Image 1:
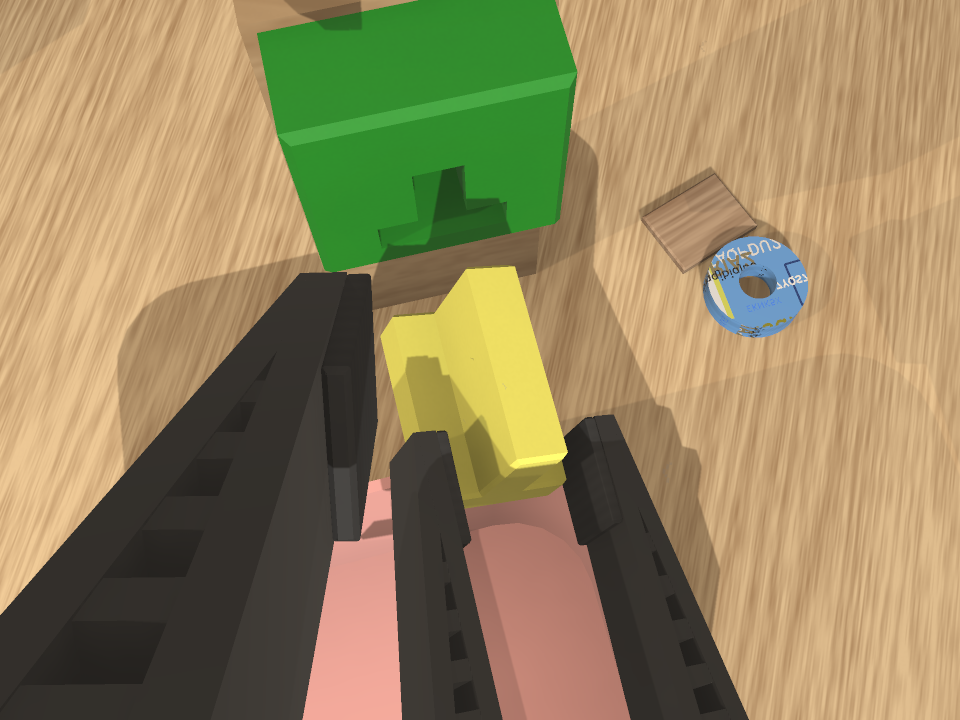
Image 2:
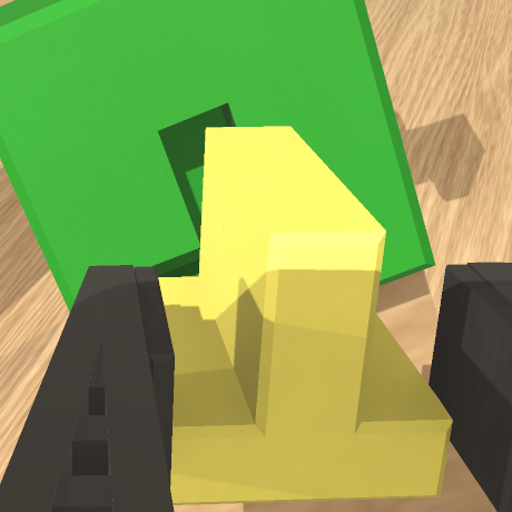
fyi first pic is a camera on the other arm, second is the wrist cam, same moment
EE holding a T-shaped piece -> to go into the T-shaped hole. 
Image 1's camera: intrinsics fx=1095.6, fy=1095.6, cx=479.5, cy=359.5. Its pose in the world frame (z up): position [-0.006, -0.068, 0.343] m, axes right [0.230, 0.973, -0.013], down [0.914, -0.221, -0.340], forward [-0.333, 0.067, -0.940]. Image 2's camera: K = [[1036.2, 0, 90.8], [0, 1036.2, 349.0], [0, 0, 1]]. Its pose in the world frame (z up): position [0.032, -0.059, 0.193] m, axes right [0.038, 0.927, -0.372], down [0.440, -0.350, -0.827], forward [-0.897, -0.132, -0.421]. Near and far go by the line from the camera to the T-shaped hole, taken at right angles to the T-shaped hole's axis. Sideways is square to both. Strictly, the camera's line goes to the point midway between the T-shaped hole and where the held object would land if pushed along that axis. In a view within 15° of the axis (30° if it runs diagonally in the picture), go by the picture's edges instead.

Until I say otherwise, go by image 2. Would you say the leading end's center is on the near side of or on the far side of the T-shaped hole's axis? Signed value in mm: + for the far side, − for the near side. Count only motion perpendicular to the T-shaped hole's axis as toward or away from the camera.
-4.2
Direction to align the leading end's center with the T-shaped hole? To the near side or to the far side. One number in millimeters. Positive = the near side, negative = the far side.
-4.2
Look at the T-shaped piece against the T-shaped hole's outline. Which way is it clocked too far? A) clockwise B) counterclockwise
A
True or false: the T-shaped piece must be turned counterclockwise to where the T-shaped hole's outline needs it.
True
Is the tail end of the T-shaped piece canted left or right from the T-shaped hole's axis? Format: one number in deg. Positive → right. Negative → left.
1
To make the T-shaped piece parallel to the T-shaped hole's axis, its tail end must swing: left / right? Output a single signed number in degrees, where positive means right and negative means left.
-1
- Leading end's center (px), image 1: [464, 297]
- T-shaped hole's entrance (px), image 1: [441, 204]
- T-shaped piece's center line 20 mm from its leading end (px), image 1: [489, 390]
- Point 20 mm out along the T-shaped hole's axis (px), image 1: [463, 290]
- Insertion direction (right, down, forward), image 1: [-0.23, -0.91, 0.33]
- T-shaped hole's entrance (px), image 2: [224, 205]
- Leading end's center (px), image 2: [239, 235]
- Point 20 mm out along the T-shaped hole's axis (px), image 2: [248, 253]
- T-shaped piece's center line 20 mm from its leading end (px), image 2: [272, 297]
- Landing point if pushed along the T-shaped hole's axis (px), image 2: [213, 180]
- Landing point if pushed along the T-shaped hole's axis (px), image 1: [438, 195]
